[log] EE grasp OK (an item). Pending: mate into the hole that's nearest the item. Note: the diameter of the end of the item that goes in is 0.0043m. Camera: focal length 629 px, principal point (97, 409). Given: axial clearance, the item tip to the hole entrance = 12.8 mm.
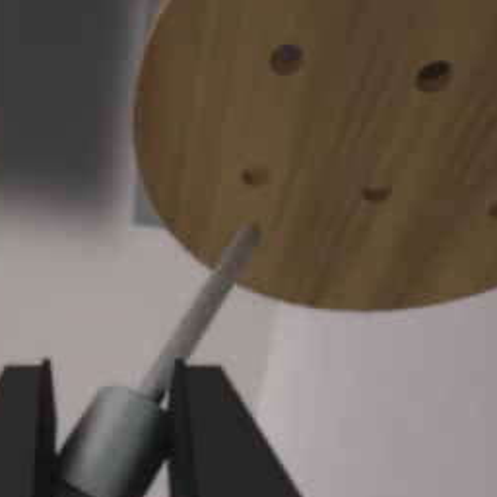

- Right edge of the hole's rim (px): (269, 176)
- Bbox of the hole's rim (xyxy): [241, 164, 269, 186]
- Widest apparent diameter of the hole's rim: 28 px
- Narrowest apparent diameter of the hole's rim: 22 px
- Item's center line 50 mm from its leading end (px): (117, 448)
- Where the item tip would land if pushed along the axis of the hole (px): (261, 176)
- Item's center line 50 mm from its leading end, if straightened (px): (228, 478)
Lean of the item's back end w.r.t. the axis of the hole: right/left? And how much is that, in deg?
Left, 20 degrees
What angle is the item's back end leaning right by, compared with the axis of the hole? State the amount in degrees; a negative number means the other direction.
-20
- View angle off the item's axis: 48 degrees
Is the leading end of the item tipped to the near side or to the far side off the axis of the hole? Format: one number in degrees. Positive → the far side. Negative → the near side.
-1
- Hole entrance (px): (255, 175)
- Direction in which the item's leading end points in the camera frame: [0.51, -0.78, 0.36]
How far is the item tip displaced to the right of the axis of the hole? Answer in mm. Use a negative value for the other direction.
1.1
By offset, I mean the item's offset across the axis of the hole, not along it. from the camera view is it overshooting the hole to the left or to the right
to the right
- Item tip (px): (256, 225)
